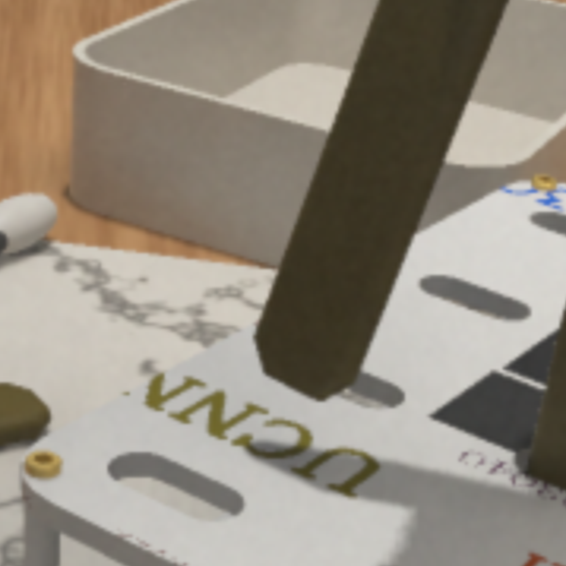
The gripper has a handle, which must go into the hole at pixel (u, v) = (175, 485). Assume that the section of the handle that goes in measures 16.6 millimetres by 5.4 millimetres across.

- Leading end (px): (293, 386)
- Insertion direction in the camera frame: [-0.10, 0.80, 0.60]
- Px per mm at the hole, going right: 7.5
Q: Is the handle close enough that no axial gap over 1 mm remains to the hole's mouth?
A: No
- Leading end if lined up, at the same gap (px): (180, 418)
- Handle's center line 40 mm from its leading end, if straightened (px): (330, 94)
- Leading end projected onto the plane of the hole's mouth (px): (285, 452)
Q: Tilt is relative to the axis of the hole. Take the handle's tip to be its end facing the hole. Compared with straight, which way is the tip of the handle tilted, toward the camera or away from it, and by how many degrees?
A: Toward the camera, 16°
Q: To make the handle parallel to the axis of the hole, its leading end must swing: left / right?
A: Right
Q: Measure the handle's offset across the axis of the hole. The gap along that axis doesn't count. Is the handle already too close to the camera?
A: No
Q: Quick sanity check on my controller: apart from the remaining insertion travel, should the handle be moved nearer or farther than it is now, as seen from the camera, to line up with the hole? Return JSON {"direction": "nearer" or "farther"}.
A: {"direction": "nearer"}
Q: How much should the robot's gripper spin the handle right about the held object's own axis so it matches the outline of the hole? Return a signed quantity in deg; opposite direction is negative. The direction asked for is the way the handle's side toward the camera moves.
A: +2
